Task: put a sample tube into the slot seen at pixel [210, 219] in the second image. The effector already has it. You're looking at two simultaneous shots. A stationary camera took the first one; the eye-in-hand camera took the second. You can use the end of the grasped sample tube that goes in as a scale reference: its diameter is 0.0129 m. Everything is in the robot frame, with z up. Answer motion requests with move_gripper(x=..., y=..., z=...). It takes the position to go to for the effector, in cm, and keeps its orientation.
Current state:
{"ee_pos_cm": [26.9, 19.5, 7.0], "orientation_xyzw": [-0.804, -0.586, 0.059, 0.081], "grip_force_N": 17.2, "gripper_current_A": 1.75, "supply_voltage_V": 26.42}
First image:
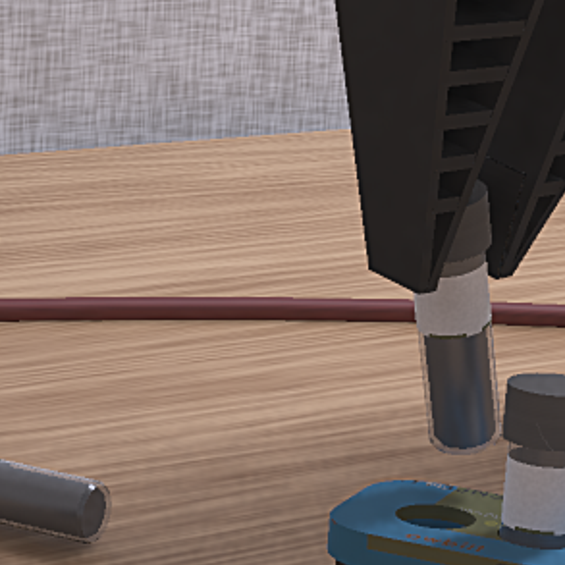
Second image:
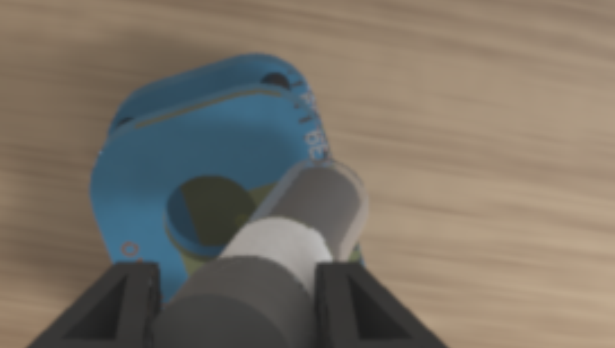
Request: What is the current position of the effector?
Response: [26.9, 19.5, 7.0]
